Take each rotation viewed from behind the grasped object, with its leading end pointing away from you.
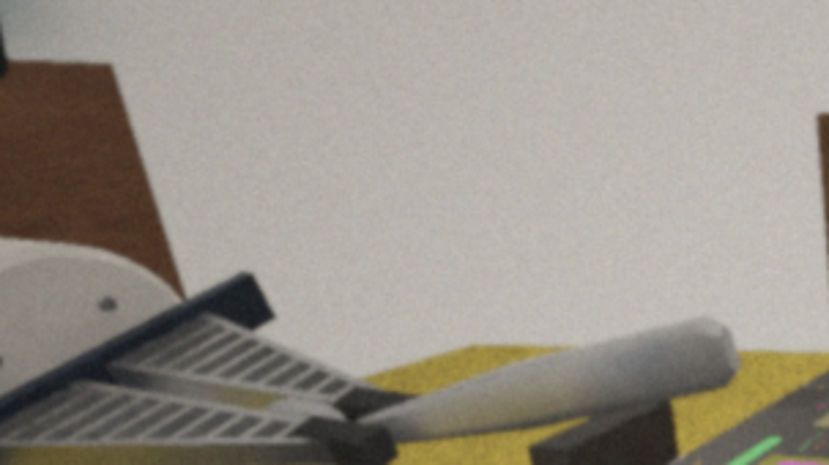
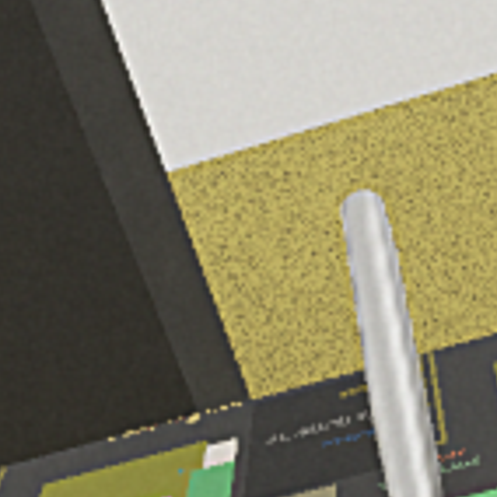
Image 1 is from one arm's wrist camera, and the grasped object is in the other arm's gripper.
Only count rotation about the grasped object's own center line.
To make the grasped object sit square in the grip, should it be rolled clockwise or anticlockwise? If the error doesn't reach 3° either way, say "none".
Clockwise
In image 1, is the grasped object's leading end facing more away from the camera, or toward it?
Toward
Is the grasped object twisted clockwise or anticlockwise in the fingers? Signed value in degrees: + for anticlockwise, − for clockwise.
+16
